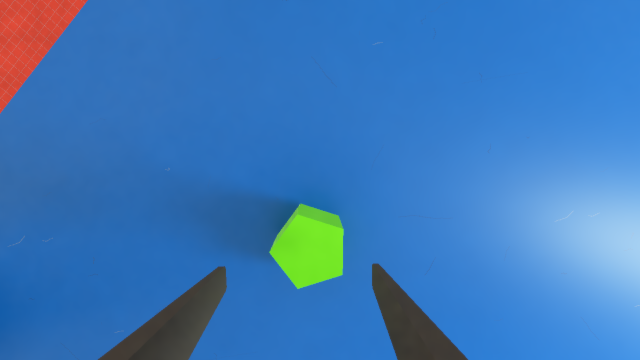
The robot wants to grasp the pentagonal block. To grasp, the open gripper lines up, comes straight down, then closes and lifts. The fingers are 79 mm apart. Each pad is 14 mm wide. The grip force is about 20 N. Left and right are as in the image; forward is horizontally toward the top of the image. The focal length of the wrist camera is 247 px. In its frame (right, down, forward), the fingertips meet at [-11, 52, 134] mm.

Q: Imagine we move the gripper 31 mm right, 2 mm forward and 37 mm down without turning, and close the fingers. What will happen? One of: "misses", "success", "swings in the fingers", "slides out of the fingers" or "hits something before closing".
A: hits something before closing

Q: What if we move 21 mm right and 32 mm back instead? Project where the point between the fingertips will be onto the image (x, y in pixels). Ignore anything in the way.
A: [337, 329]

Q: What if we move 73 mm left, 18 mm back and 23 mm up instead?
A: [136, 338]

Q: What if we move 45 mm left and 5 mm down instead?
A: [220, 272]

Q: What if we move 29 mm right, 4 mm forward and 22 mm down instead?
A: [347, 252]
